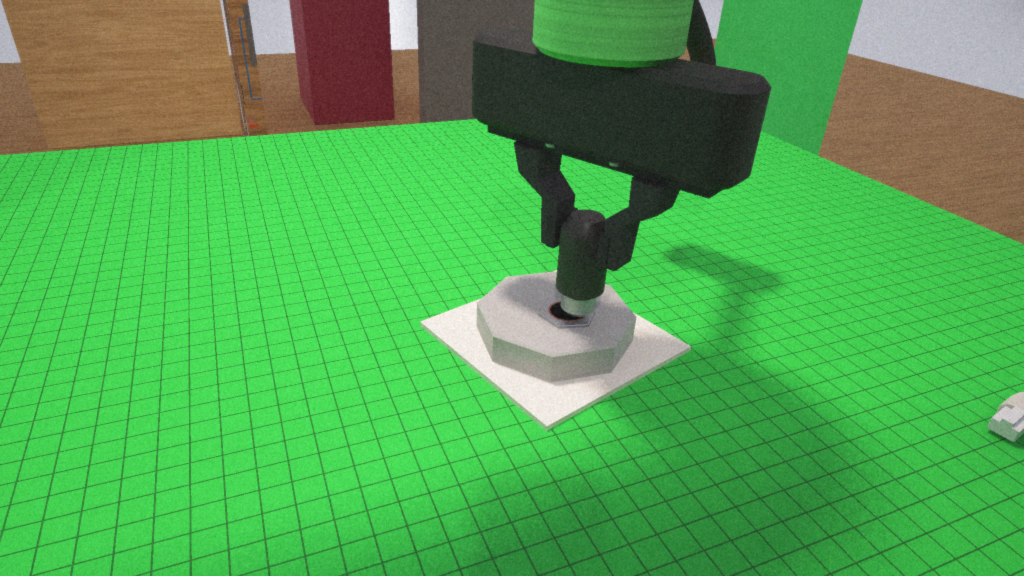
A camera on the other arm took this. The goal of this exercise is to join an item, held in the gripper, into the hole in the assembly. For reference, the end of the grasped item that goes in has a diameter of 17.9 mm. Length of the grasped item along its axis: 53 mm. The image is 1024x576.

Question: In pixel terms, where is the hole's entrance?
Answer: (567, 311)
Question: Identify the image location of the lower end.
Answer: (577, 310)
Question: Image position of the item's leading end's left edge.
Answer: (565, 308)
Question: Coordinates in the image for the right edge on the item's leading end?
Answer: (589, 311)
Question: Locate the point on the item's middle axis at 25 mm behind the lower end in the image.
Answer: (582, 267)
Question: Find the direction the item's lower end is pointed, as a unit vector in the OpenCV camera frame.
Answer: [-0.04, 0.86, 0.51]
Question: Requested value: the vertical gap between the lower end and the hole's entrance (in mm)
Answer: 3.4
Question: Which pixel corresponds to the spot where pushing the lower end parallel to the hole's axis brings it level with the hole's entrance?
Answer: (576, 315)
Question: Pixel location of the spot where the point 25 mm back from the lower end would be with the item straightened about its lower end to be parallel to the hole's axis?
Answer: (582, 267)
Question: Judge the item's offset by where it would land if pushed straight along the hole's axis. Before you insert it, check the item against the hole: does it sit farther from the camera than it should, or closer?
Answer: Closer
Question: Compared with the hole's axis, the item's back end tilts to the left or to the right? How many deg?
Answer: 0°
